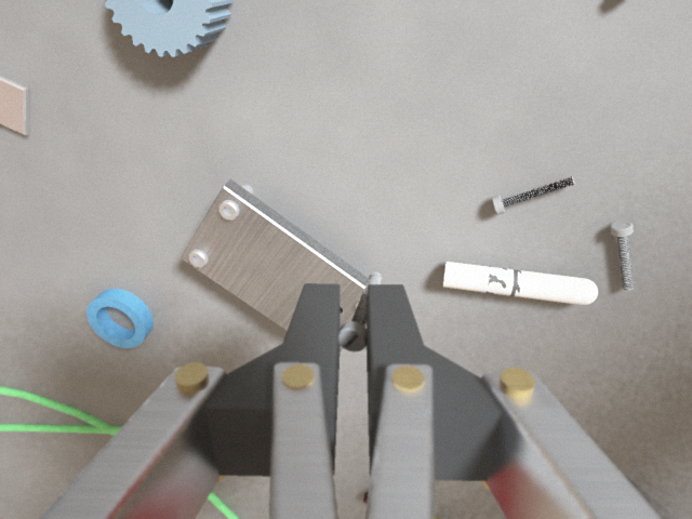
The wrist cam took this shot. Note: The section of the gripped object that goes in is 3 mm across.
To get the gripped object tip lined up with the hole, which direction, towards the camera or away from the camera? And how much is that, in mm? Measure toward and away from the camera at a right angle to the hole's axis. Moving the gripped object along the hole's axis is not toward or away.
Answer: away, 44.4 mm

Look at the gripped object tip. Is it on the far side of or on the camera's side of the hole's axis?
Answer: camera's side

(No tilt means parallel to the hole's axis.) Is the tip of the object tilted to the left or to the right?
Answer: The tip is tilted to the right.
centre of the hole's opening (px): (337, 310)
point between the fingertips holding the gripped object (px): (353, 315)
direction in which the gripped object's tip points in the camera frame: [0.26, -0.50, 0.83]
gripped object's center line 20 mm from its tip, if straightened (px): (359, 333)
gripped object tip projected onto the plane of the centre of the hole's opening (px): (397, 203)
